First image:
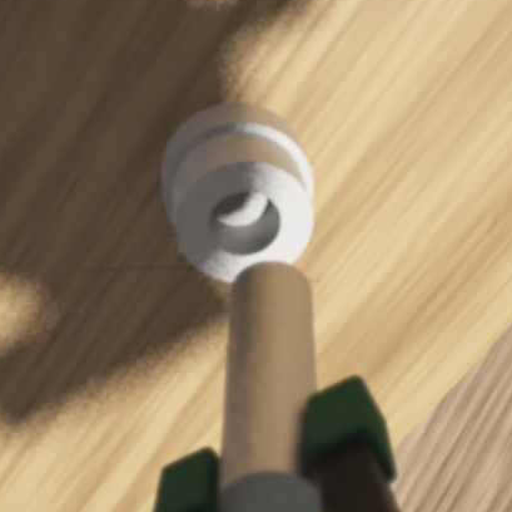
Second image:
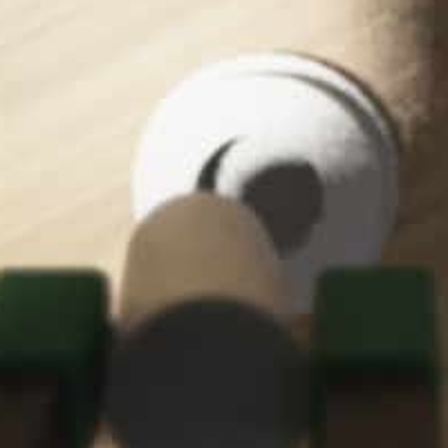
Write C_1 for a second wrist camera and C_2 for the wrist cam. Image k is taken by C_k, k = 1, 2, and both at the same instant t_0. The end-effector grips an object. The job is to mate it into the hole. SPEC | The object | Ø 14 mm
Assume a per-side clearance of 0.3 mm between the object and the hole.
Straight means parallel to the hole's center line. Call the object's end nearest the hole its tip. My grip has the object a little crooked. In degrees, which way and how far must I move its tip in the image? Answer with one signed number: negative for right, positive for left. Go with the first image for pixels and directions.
7°
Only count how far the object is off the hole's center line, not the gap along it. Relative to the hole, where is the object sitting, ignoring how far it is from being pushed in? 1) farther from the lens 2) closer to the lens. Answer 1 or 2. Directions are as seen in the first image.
2
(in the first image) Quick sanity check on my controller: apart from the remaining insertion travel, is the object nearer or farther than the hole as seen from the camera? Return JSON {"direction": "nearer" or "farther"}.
{"direction": "nearer"}
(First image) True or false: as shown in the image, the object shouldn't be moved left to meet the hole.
False
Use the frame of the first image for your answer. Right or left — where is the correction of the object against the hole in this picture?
Left
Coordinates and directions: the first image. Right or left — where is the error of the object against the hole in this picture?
Right
